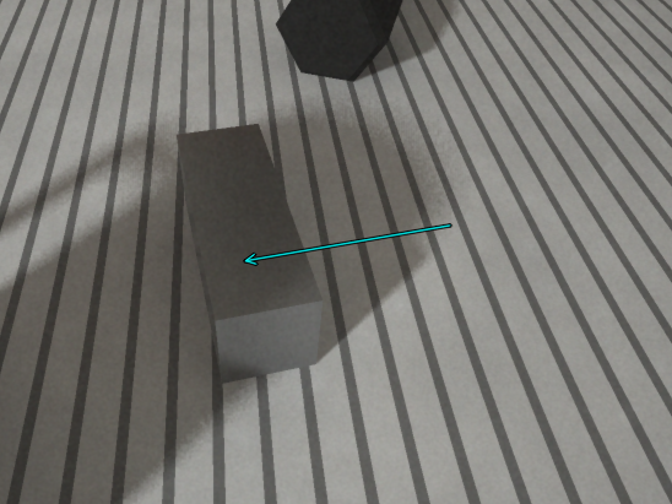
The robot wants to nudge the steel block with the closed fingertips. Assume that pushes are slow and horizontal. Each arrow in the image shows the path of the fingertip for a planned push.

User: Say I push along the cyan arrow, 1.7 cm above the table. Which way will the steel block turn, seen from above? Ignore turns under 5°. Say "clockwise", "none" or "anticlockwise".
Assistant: clockwise
